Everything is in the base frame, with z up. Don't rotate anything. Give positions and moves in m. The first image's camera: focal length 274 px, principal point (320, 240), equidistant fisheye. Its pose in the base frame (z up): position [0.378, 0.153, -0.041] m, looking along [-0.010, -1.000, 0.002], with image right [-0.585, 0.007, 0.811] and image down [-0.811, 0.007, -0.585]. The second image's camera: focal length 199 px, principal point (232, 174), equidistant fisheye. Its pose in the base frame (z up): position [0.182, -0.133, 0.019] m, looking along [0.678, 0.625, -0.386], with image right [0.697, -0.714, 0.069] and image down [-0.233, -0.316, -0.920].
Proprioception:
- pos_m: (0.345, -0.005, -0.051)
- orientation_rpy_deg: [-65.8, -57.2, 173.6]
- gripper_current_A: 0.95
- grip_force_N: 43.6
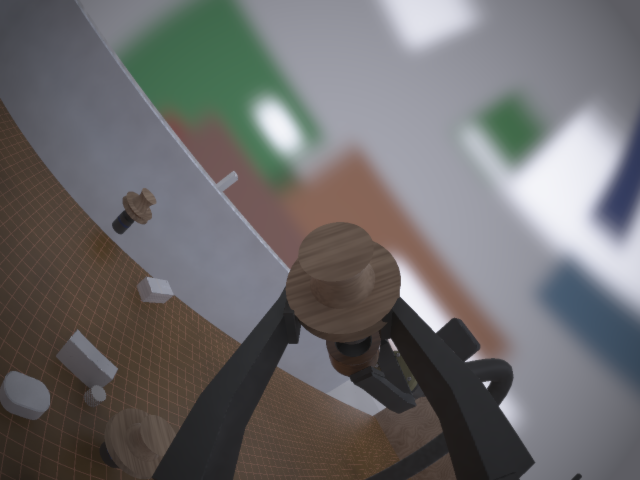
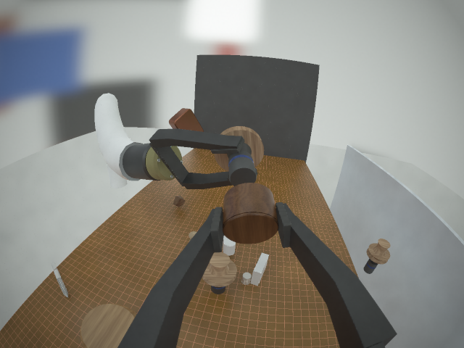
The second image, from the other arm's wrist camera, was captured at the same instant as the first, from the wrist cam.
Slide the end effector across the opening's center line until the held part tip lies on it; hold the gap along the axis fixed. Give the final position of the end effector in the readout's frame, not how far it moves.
(0.347, -0.008, -0.050)
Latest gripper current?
0.95 A
